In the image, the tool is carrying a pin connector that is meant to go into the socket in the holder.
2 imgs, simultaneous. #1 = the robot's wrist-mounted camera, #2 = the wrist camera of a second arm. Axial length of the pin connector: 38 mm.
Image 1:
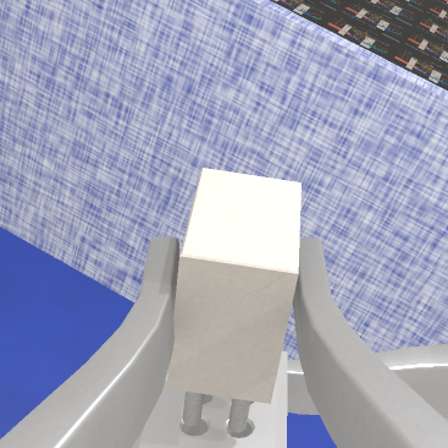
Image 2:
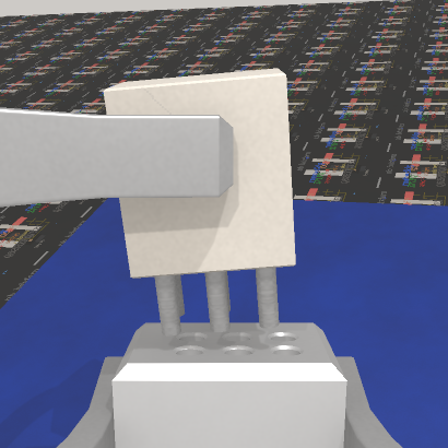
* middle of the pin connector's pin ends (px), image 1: (219,388)
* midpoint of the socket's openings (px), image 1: (220,395)
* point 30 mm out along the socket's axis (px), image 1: (219,260)
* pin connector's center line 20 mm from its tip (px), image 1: (232,305)
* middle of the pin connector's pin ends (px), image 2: (220,319)
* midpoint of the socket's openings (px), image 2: (237,343)
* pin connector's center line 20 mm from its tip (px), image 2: (209,201)
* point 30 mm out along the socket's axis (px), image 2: (238,162)
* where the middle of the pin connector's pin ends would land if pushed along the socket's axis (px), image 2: (221,343)
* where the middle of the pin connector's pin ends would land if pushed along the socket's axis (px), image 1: (219,406)
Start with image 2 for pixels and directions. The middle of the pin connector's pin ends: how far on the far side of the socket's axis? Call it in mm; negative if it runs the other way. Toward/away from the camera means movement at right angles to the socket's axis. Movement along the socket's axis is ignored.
0.1
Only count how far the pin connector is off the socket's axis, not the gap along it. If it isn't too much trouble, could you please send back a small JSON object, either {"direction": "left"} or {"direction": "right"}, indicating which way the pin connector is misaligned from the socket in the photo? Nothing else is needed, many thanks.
{"direction": "left"}
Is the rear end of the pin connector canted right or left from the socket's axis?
left
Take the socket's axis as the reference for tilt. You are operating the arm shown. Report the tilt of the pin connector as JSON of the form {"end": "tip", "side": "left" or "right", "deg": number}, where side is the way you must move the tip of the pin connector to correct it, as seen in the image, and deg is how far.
{"end": "tip", "side": "left", "deg": 5}
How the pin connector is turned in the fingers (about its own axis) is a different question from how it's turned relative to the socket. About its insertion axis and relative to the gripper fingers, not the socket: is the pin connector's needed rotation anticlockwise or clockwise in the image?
anticlockwise
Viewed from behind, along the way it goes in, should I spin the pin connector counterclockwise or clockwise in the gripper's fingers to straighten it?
counterclockwise
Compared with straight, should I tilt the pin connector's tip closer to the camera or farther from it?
Closer to the camera.
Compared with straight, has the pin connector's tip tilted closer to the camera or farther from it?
Farther from the camera.
